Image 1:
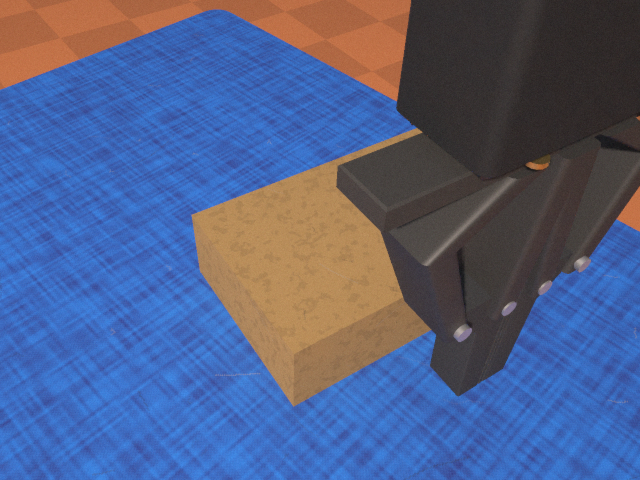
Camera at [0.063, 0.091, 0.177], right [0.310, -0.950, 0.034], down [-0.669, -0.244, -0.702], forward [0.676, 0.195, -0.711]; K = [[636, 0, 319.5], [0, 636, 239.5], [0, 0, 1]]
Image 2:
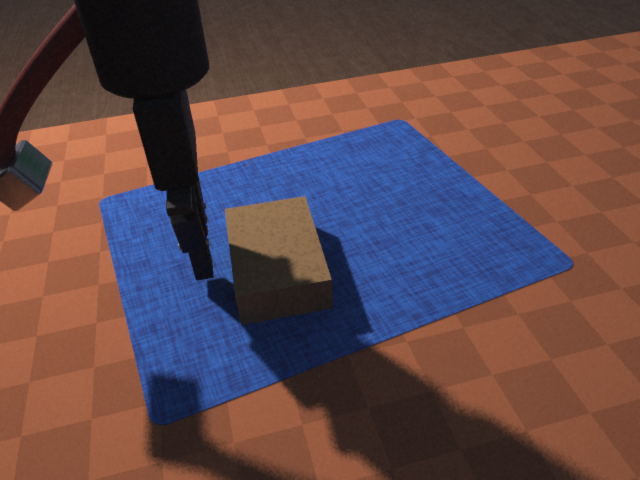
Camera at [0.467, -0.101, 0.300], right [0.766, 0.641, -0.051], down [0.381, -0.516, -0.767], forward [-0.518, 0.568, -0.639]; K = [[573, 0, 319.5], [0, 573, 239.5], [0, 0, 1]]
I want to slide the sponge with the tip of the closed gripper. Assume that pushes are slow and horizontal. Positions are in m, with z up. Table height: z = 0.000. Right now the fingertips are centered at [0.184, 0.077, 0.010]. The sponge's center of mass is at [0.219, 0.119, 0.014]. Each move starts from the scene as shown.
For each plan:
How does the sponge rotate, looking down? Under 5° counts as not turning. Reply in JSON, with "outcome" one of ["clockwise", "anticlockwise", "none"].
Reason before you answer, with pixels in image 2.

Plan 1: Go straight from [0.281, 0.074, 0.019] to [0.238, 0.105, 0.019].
Center of mass: [275, 255]
Path: [296, 323] to [280, 270]
The line of the push goes through the center of mass.
That leaves almost no lever to turn it.
Answer: {"outcome": "none"}

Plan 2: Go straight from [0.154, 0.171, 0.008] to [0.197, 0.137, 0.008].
Center of mass: [275, 255]
Path: [263, 200] to [271, 239]
The line of the push goes through the center of mass.
That leaves almost no lever to turn it.
Answer: {"outcome": "none"}
